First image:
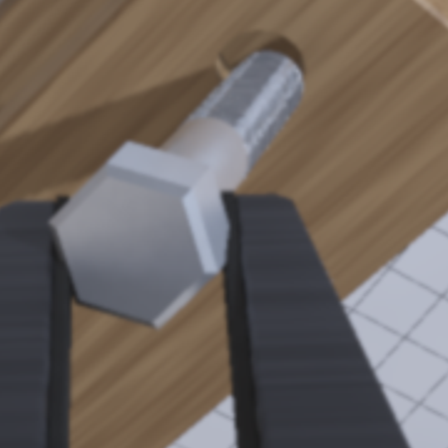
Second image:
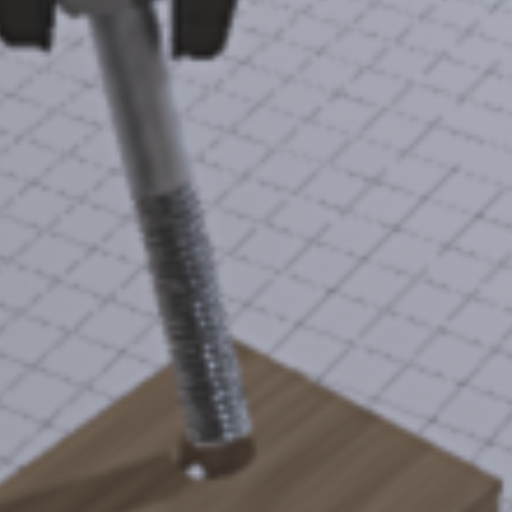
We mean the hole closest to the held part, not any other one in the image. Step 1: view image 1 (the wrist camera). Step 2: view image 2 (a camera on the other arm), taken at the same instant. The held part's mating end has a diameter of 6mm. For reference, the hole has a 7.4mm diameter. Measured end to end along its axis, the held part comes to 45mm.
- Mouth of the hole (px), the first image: [260, 68]
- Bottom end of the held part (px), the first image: [268, 84]
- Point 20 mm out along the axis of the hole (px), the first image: [253, 208]
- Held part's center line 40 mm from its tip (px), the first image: [151, 225]
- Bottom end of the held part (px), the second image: [220, 434]
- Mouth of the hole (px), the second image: [213, 451]
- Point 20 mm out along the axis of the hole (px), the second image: [199, 272]
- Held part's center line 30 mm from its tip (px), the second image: [144, 110]
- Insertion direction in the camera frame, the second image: [-0.01, 0.73, 0.69]
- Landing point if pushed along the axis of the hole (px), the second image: [222, 452]
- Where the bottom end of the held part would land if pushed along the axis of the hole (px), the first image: [269, 71]
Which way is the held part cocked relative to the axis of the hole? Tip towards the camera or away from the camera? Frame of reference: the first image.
Away
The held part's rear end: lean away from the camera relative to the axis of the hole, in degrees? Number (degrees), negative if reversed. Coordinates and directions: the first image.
-19
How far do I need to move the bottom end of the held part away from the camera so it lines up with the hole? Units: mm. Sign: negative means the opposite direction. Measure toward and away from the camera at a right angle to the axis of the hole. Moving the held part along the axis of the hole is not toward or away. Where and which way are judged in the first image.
-0.2
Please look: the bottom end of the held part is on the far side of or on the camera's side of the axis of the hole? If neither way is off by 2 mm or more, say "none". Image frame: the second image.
none
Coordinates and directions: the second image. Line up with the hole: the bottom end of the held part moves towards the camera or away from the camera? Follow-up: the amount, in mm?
Away, 0.3 mm
